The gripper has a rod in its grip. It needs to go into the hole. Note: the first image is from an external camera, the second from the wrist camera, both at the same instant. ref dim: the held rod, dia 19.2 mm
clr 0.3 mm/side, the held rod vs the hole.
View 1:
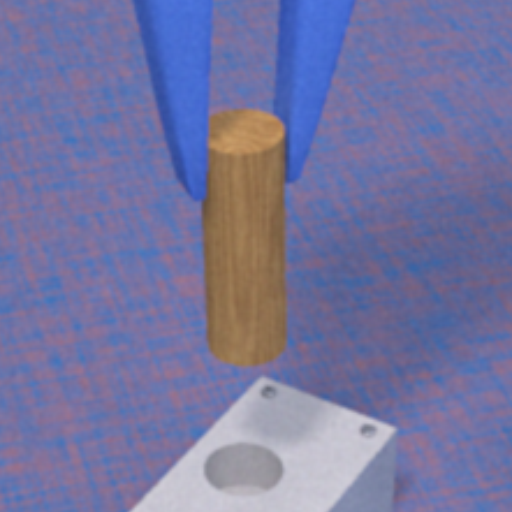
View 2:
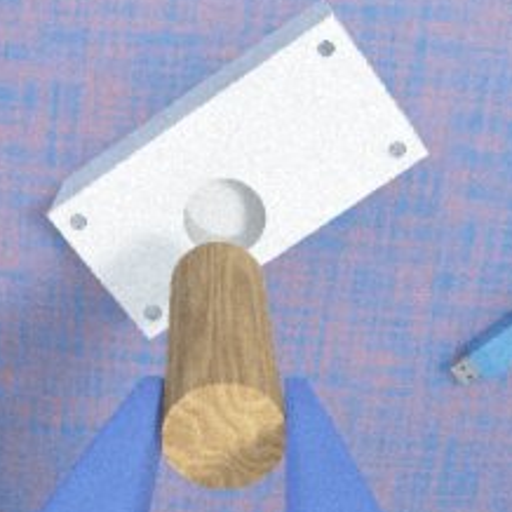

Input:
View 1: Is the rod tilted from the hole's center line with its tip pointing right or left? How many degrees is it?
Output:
right, 2 degrees
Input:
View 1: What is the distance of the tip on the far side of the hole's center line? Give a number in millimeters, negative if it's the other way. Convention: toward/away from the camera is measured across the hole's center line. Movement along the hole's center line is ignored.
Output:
0.8
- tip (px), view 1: (247, 341)
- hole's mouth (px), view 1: (243, 469)
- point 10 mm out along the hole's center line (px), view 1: (243, 437)
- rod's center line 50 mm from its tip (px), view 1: (242, 163)
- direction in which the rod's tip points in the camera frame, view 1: [0.03, 0.87, 0.50]
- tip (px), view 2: (218, 285)
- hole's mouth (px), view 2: (224, 217)
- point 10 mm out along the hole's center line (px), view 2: (223, 232)
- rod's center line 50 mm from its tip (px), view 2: (223, 409)
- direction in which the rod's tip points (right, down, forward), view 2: [-0.07, -0.26, 0.96]
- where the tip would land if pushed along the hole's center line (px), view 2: (220, 220)
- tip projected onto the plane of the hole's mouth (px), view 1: (245, 466)
